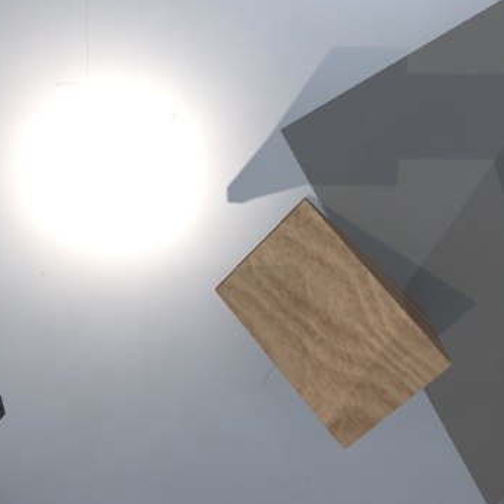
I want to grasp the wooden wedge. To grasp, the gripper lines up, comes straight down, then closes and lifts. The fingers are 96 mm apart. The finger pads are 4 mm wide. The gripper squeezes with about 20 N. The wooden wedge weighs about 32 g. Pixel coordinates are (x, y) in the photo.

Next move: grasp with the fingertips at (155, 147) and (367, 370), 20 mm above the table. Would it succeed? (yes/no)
no
